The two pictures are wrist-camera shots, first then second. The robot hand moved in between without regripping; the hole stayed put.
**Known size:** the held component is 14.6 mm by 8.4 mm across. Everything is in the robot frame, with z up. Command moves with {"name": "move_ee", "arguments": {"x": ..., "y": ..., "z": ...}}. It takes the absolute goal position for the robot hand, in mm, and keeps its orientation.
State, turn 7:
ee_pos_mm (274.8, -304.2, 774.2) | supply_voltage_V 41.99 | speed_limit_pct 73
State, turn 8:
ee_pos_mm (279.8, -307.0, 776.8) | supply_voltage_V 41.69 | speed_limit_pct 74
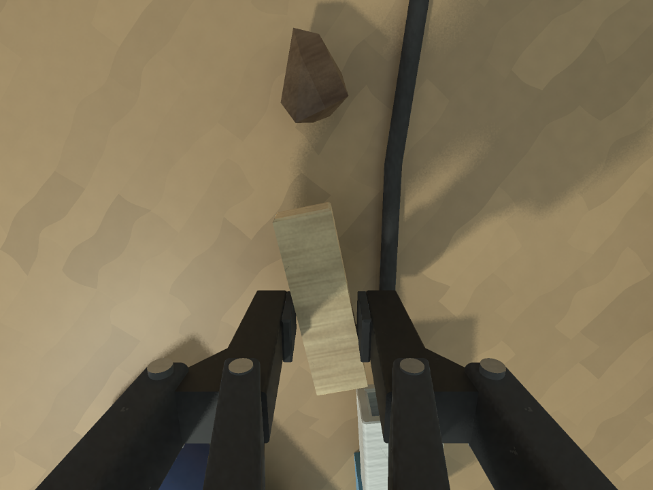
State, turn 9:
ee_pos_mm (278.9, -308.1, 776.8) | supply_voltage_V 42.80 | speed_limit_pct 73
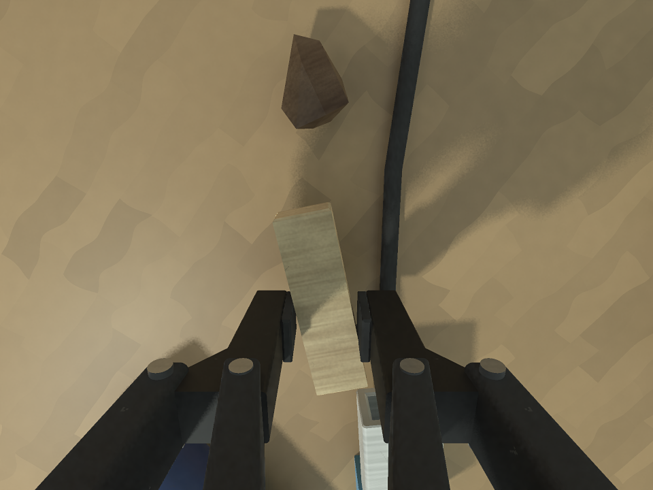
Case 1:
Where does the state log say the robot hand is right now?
(278.9, -308.1, 776.8)

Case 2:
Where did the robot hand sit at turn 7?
(274.8, -304.2, 774.2)
